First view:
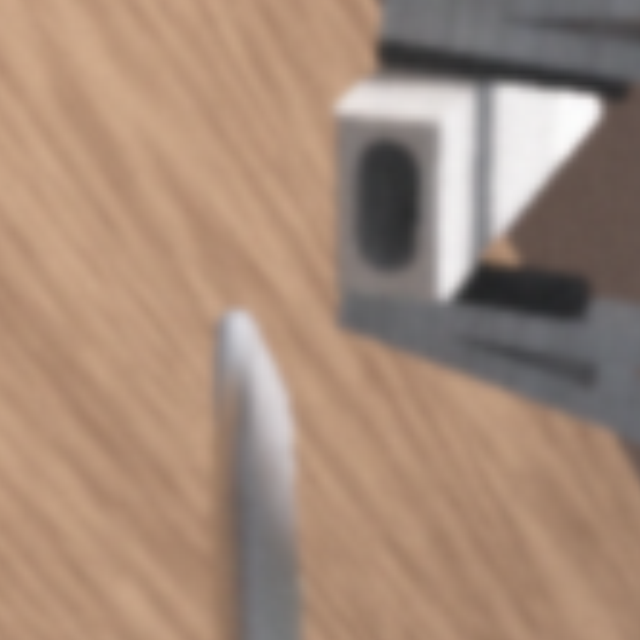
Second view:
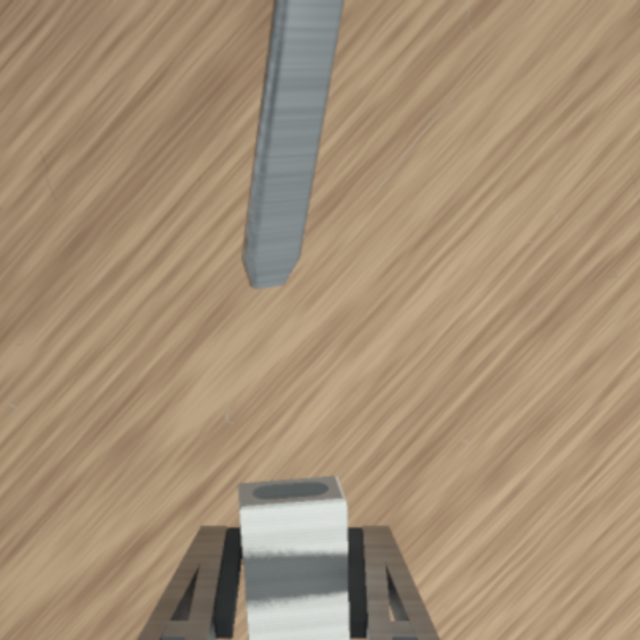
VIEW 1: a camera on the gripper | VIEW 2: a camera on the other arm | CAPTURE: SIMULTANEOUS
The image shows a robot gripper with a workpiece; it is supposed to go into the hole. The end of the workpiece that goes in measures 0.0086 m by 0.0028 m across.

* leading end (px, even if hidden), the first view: [251, 355]
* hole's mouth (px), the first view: [387, 207]
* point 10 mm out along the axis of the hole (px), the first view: [349, 247]
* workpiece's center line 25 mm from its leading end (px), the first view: [253, 435]
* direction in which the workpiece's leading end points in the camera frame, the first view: [0.02, -0.32, 0.95]
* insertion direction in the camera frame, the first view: [0.34, -0.44, 0.83]
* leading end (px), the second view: [267, 284]
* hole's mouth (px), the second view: [290, 490]
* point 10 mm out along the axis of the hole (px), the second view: [287, 425]
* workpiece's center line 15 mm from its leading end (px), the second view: [283, 175]
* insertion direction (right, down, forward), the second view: [0.03, 0.92, 0.38]
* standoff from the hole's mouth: 29.7 mm
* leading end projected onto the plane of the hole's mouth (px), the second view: [278, 488]
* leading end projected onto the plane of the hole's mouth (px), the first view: [372, 225]
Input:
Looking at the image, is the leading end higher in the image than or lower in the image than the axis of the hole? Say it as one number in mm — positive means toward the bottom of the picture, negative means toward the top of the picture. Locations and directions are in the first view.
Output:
1.7
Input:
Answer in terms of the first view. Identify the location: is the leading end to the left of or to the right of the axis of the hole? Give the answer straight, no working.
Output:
left
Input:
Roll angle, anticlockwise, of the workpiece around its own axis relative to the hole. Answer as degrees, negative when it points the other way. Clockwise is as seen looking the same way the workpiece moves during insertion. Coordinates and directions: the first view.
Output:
25
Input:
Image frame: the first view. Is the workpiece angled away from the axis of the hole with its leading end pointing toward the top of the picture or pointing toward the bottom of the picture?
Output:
down
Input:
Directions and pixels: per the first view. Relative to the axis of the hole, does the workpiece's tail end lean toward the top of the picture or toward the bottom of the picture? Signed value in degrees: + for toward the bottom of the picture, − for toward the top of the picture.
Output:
-10
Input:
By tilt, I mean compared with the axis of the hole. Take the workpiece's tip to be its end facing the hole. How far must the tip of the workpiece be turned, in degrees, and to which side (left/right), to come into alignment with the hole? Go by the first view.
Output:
19 degrees, right
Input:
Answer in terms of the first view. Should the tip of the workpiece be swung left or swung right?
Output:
It should be swung right.
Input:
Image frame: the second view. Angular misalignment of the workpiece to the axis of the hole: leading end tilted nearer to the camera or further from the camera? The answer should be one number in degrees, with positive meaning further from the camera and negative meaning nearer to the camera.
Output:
19
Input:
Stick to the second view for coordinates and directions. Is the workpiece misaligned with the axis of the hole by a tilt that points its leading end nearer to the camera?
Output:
no
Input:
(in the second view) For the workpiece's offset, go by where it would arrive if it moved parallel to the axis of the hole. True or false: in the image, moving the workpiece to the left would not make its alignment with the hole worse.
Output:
False
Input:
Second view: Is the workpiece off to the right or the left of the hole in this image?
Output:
The left
